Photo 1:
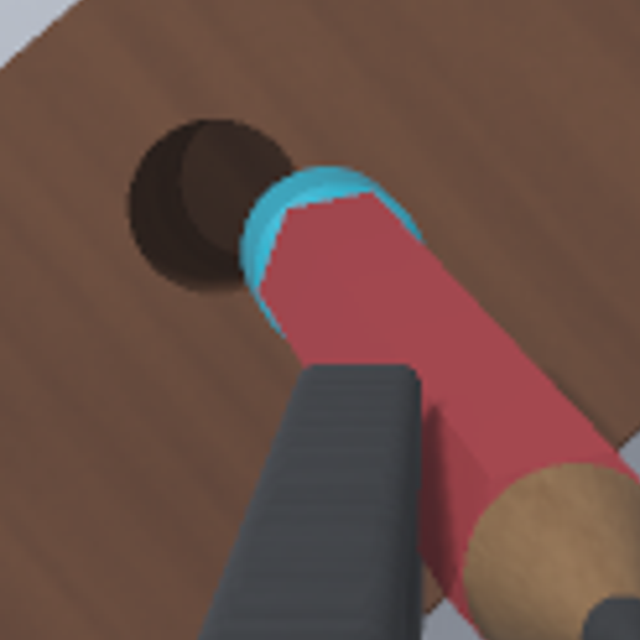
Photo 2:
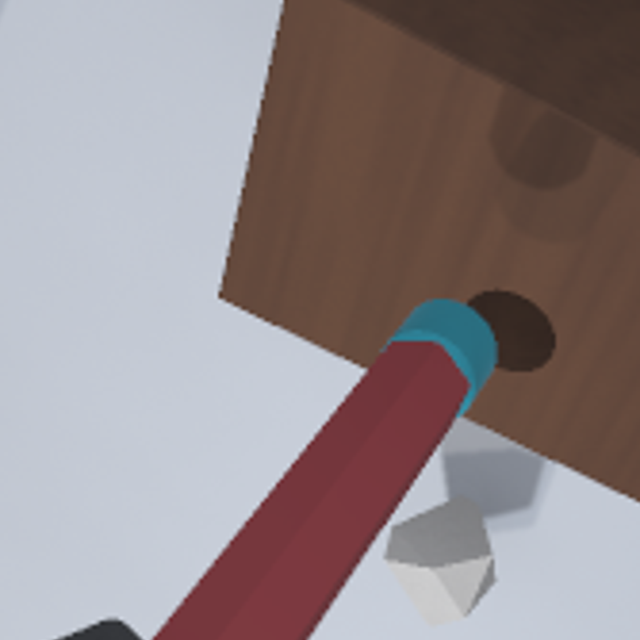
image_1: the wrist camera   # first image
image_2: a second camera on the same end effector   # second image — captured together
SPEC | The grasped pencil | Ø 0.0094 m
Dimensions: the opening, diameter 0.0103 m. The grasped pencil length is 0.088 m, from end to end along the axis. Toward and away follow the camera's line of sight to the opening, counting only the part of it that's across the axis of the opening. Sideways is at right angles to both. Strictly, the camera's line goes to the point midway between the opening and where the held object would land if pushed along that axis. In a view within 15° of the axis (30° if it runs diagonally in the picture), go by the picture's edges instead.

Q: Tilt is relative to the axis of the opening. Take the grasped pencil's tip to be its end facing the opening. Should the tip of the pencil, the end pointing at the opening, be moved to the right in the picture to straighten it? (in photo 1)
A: Yes

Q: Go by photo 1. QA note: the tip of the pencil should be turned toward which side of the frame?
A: Right

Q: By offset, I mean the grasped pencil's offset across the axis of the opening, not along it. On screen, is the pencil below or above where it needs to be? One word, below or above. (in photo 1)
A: below

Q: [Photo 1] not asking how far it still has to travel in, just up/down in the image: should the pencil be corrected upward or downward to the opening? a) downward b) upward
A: b

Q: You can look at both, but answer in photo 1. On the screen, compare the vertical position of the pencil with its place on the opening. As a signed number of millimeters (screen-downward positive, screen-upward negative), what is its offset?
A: +2 mm

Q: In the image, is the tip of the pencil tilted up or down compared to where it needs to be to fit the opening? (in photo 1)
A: up

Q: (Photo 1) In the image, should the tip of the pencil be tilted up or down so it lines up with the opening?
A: down

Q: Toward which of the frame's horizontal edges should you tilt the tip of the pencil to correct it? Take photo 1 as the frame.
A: Toward the bottom edge

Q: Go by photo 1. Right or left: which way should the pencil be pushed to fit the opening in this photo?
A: It should be pushed to the left.

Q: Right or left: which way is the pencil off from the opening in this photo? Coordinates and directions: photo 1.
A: It's off to the right.

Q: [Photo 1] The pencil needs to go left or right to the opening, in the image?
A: Left
